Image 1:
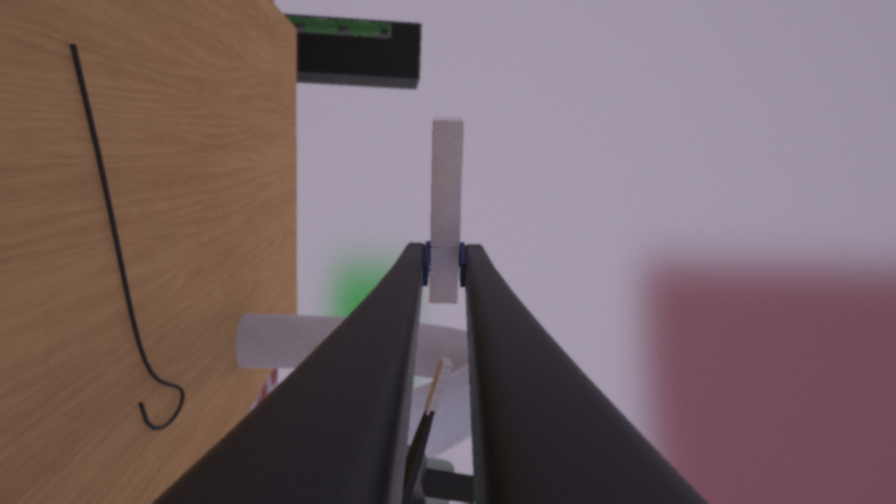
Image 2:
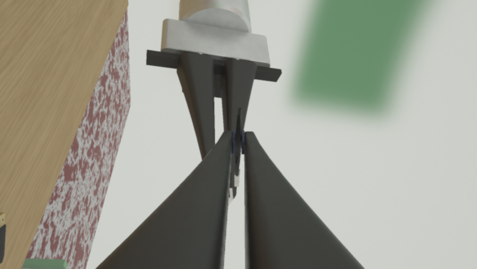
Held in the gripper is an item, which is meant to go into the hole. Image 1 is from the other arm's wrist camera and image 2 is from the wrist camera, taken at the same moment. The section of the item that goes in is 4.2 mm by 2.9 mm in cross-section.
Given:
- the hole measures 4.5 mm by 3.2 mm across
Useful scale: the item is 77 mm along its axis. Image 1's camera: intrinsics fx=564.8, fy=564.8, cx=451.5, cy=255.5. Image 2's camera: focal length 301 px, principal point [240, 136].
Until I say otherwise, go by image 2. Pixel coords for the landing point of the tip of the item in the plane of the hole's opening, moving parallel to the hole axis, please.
[229, 195]

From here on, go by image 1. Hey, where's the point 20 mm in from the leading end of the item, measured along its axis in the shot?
[427, 417]

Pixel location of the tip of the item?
[446, 360]

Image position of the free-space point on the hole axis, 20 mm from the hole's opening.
[441, 360]

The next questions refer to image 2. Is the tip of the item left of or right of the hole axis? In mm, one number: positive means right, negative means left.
1.4

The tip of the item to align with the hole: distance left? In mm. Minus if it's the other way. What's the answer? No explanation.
1.4

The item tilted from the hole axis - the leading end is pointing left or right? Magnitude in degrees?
15° right

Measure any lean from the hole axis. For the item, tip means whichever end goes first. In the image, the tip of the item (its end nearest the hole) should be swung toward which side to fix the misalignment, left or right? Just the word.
left

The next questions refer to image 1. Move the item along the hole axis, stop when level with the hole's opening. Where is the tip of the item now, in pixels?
[448, 296]

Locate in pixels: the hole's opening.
[443, 296]

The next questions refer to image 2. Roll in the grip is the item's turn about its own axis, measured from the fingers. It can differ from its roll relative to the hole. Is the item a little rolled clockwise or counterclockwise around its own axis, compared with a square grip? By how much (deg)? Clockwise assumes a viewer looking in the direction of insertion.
Unclear from this view: probably between 37° clockwise and 1° counterclockwise. A closer look or another angle would help.

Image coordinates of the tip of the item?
[237, 183]

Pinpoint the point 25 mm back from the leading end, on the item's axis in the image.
[237, 166]

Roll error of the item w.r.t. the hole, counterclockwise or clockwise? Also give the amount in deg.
Can't tell exactly from this view: somewhere between 17° clockwise and 21° counterclockwise. I'd look again from closer, or from another side.

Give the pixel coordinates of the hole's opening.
[227, 194]

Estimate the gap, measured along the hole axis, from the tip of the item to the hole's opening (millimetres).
20.5

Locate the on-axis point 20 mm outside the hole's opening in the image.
[234, 183]
